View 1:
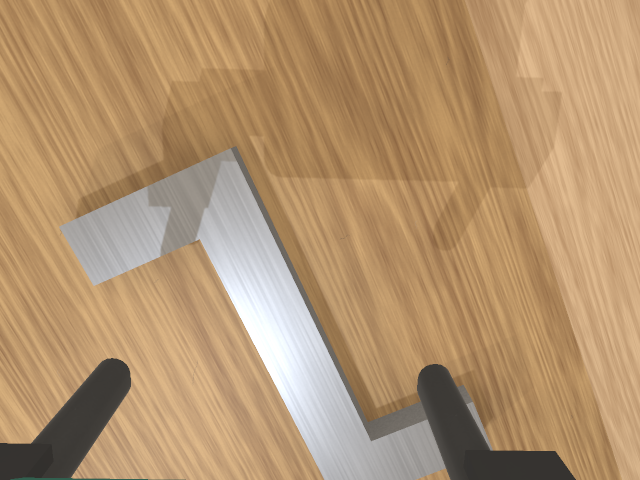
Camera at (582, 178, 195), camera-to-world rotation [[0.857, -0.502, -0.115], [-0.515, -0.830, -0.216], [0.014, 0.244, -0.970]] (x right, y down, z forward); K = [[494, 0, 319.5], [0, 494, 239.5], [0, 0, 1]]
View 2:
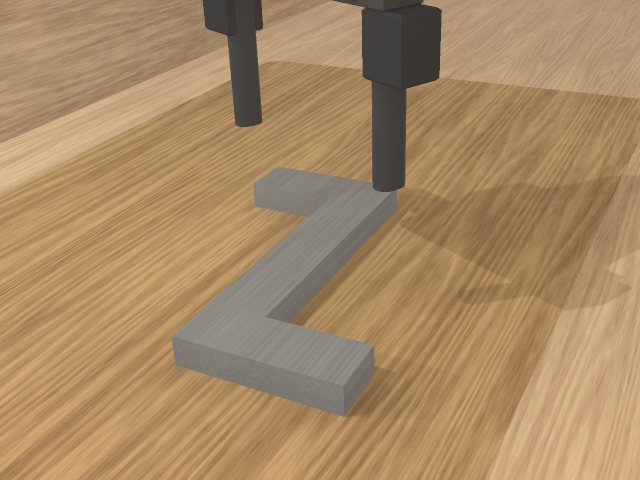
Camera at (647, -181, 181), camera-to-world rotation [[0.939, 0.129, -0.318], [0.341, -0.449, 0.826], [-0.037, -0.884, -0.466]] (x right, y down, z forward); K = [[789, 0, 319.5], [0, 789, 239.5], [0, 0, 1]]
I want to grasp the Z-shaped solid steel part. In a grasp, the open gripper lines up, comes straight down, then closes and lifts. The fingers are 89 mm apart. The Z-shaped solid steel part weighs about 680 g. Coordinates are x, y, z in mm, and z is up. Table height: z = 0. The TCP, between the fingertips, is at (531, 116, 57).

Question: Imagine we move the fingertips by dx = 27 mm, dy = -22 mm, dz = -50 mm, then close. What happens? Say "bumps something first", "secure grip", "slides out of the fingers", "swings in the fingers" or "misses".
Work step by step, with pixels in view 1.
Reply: Open fingertips: (259, 325) and (474, 330)
Their height above the table: 7 mm
Way in: a finger hits the Z-shaped solid steel part at (256, 324).
Answer: bumps something first
